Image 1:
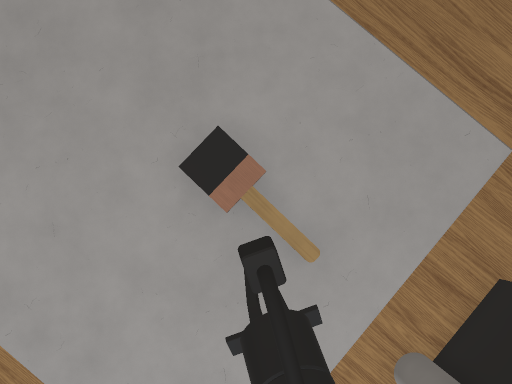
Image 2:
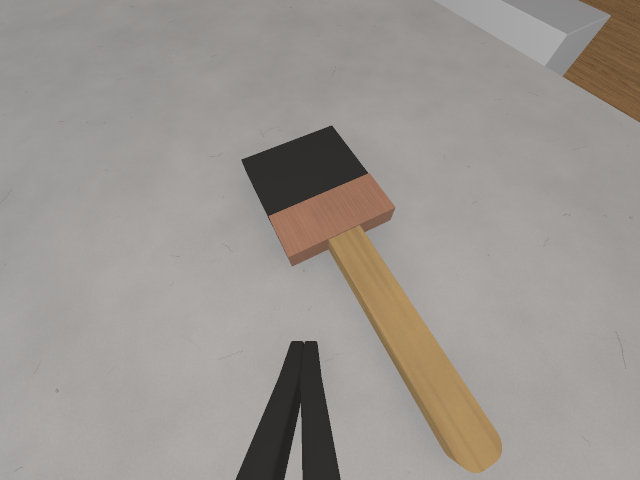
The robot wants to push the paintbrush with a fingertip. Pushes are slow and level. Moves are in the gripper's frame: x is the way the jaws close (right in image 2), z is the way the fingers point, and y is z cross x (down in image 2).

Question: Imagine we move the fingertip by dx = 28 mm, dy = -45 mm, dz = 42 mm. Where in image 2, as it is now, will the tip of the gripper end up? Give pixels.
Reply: [360, 228]

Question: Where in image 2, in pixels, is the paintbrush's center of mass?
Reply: [338, 228]

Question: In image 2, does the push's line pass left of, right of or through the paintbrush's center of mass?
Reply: Right of it

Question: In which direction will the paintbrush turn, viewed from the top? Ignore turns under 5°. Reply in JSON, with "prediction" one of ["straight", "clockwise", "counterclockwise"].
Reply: {"prediction": "counterclockwise"}
